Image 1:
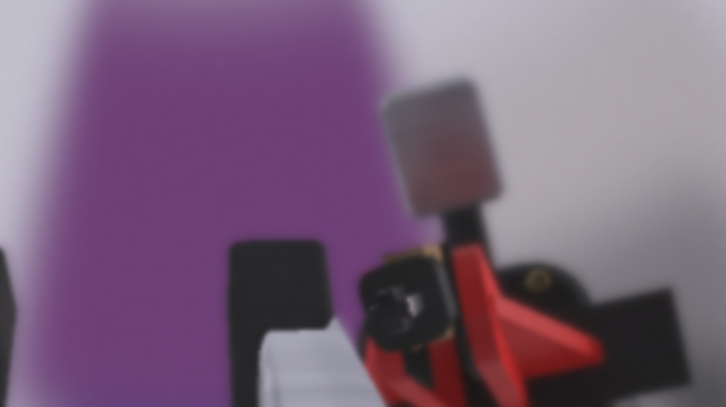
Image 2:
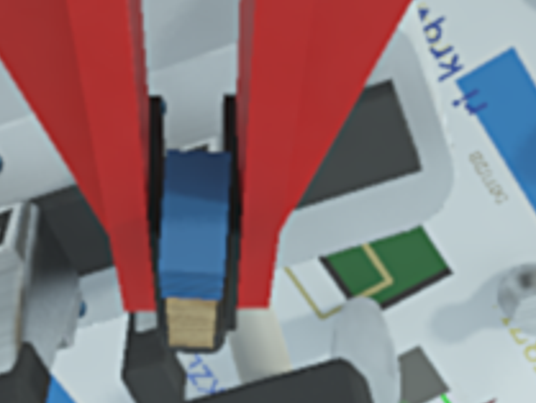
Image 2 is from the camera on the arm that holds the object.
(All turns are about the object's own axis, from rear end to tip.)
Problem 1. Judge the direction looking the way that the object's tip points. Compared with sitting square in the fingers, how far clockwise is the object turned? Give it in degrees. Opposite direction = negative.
4
